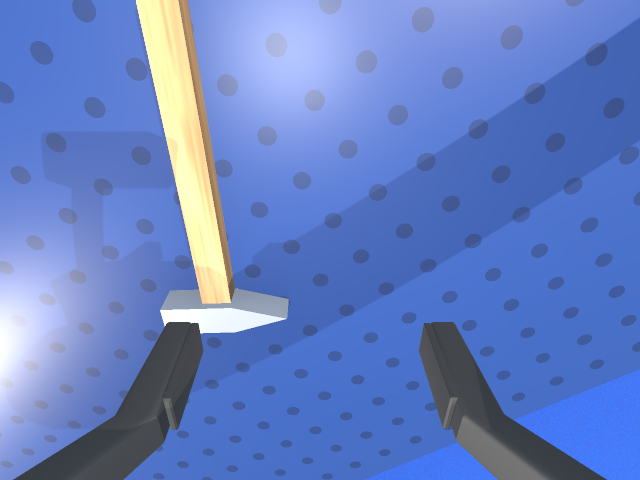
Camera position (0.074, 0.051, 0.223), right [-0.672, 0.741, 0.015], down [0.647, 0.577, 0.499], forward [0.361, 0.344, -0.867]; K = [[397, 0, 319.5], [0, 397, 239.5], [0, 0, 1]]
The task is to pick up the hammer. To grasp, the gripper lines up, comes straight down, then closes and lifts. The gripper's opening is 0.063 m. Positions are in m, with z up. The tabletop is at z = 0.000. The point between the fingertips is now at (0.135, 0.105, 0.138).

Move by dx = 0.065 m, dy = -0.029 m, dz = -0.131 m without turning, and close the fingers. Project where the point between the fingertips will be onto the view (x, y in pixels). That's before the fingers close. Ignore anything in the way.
(206, 219)

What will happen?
It's held firmly, and lifts cleanly.
